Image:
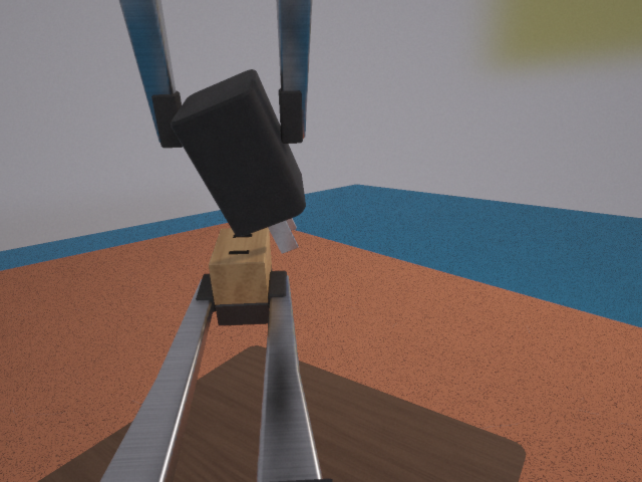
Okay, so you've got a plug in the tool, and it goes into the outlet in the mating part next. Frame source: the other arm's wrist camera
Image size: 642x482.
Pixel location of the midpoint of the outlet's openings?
(240, 243)
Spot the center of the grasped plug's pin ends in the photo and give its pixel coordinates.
(289, 240)
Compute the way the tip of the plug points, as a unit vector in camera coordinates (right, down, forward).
[0.35, 0.77, 0.53]
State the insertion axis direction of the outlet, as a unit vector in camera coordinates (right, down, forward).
[0.02, 0.88, 0.47]
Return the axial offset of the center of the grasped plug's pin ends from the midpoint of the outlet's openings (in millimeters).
4.0 mm
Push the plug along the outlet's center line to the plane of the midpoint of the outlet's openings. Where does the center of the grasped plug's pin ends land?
(290, 249)
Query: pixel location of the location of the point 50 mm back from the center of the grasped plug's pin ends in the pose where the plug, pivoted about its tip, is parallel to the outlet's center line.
(282, 98)
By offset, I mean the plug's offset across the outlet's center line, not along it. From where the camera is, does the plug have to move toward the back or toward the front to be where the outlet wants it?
back
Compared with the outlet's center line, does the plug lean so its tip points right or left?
Right
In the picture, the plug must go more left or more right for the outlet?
More left
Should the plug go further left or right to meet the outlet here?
left
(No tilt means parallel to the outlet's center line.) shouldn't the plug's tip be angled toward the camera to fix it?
yes
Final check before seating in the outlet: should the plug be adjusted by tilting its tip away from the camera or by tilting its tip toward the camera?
It should be adjusted by tilting its tip 3° toward the camera.
